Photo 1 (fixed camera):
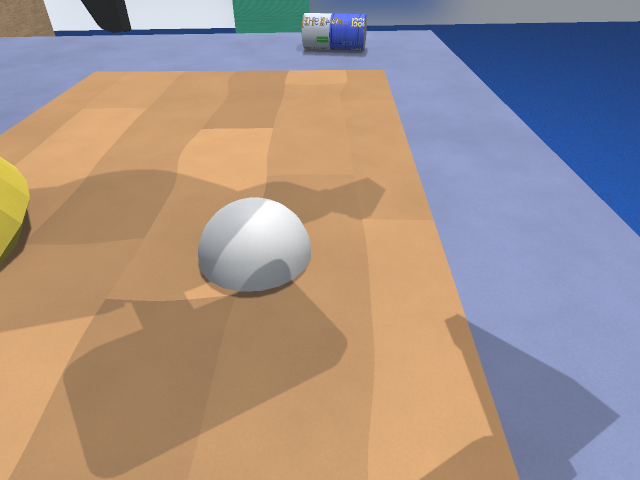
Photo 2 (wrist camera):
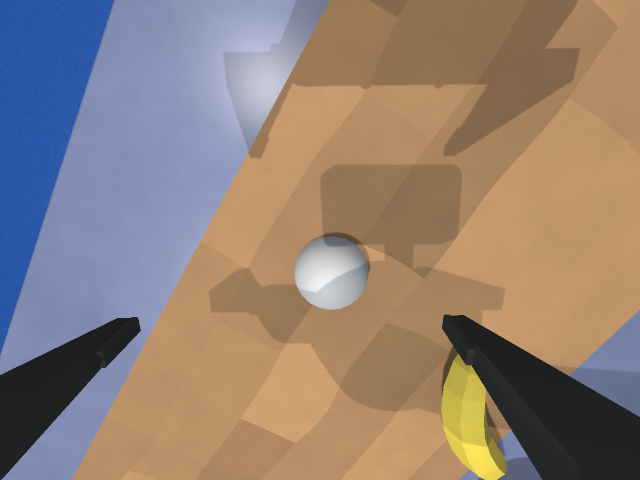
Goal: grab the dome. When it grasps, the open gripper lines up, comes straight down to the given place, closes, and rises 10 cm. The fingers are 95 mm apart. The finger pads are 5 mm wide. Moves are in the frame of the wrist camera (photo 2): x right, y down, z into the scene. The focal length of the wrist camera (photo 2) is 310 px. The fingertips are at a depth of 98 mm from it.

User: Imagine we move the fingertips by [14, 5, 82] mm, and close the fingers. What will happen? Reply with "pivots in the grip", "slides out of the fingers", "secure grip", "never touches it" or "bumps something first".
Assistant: slides out of the fingers
